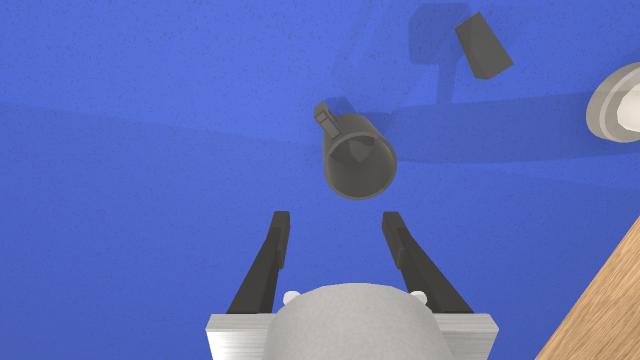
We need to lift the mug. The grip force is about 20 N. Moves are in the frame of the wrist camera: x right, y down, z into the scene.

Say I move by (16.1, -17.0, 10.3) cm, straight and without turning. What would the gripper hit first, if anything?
Nothing

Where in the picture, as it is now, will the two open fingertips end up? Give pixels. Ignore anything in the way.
(471, 25) and (525, 25)

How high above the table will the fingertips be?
3.8 cm

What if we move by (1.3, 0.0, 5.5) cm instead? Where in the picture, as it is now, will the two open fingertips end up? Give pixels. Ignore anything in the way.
(315, 209) and (382, 209)

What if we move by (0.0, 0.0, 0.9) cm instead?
(292, 217) and (379, 218)

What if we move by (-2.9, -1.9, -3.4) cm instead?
(213, 187) and (332, 188)

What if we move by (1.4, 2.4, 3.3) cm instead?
(316, 248) and (391, 248)

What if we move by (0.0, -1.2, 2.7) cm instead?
(294, 195) and (372, 196)

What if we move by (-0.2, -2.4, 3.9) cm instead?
(293, 177) and (366, 177)

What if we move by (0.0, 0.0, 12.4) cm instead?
(303, 201) and (353, 202)

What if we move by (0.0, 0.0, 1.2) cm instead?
(292, 217) and (377, 217)
